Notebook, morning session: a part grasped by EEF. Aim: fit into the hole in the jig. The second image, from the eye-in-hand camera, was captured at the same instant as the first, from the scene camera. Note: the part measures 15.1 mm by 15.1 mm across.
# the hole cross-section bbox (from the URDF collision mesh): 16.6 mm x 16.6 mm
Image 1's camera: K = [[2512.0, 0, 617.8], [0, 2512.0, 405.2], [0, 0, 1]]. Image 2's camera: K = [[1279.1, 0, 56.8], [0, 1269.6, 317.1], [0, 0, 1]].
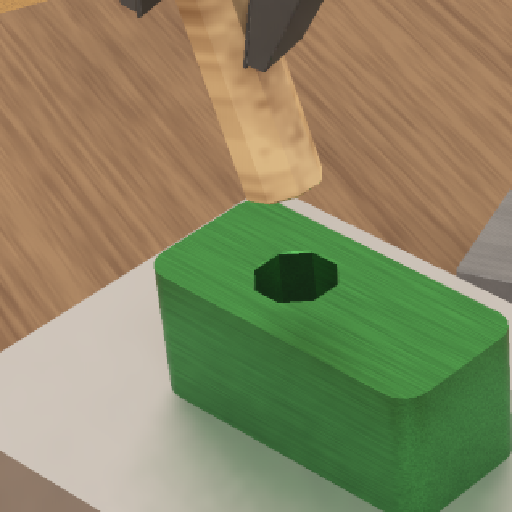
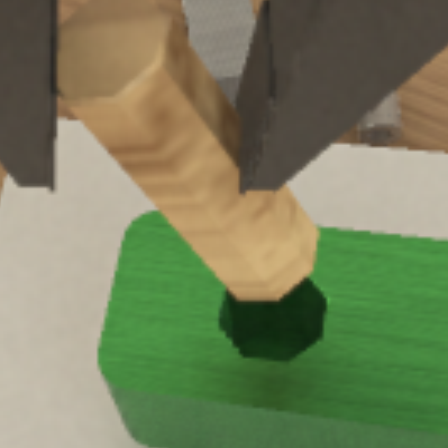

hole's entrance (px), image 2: (272,311)
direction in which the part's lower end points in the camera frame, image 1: [0.24, 0.84, 0.49]
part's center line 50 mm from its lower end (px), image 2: (121,67)
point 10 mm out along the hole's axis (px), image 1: (291,235)
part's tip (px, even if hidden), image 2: (267,253)
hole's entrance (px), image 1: (295,276)
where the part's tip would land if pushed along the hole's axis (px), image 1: (294,277)
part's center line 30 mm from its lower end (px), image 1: (236,46)
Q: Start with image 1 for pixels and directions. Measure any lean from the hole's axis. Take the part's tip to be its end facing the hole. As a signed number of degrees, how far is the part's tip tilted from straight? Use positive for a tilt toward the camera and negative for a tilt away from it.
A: +11°
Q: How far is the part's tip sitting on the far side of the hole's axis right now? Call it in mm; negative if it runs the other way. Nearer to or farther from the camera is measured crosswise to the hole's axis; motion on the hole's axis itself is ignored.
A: -0.2
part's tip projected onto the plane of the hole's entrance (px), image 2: (272,313)
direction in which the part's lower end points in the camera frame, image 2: [0.46, 0.39, 0.80]
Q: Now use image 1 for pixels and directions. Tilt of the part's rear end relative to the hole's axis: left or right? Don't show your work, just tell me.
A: left
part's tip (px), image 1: (285,186)
